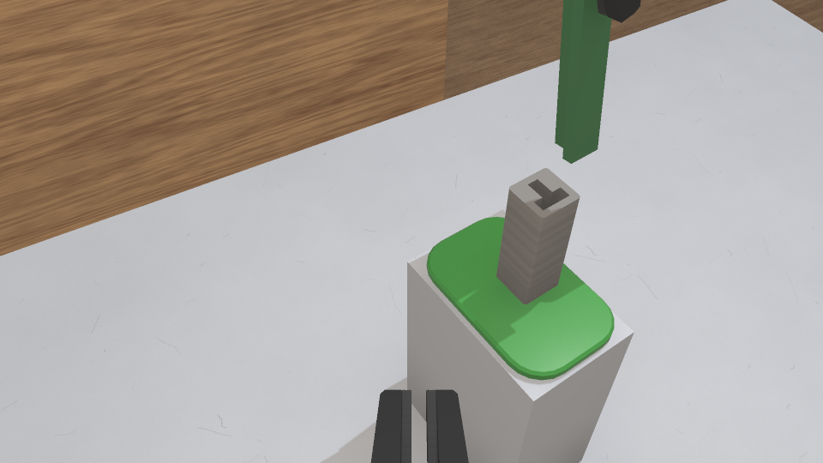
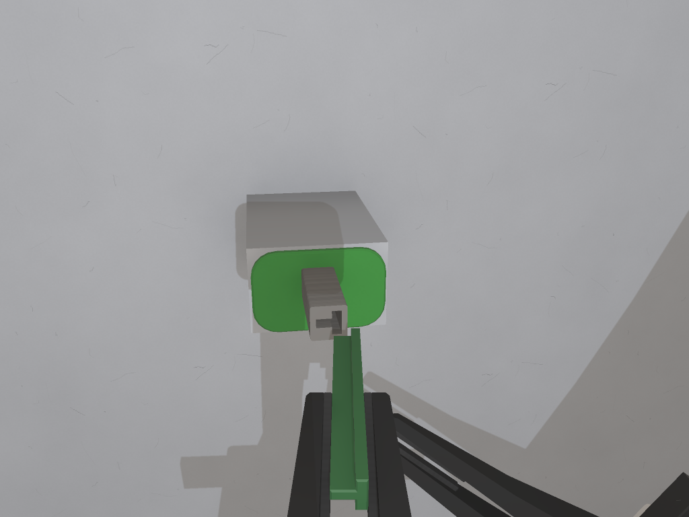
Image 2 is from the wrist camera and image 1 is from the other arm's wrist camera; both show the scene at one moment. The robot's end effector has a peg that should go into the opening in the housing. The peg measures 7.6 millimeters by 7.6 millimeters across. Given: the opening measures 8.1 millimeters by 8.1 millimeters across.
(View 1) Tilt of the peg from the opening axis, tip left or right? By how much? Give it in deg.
right, 6 deg
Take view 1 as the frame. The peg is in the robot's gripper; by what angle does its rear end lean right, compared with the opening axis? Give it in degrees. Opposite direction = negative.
-6
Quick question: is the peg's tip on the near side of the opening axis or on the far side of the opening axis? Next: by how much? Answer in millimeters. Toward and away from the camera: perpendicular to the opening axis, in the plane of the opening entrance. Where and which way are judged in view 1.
near side, 0.8 mm
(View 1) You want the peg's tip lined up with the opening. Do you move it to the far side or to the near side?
far side
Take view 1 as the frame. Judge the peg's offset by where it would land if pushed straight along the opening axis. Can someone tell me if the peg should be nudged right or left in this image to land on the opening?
It should be nudged left.
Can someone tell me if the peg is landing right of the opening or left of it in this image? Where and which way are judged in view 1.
It's landing right of it.
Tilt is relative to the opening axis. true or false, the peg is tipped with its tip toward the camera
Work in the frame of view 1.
true
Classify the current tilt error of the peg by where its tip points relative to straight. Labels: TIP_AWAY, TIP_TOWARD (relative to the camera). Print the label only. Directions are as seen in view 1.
TIP_TOWARD
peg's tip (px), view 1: (571, 150)
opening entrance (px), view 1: (544, 192)
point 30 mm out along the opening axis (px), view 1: (565, 86)
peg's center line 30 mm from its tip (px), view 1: (581, 18)
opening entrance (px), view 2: (328, 323)
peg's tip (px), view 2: (346, 339)
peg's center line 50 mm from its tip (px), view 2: (348, 450)
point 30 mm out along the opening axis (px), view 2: (342, 373)
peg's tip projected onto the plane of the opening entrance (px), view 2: (339, 317)
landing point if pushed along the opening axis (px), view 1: (560, 197)
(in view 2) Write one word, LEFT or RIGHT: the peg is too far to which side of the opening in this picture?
RIGHT
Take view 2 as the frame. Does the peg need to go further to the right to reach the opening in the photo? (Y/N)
N
